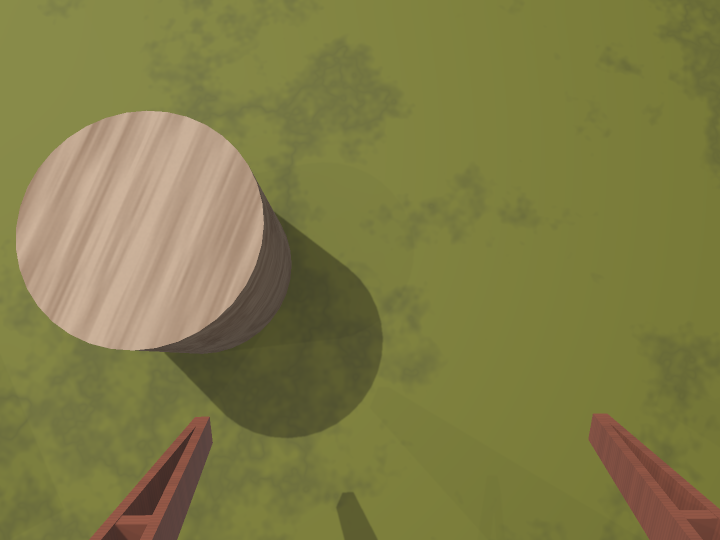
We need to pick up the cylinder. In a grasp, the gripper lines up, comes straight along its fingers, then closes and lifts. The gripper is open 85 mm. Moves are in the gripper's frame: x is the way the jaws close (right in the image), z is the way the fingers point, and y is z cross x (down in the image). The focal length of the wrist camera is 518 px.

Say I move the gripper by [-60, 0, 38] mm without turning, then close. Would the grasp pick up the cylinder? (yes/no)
no

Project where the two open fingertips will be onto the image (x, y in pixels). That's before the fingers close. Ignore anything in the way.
[37, 351] and [329, 348]

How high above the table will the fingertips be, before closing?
21 mm
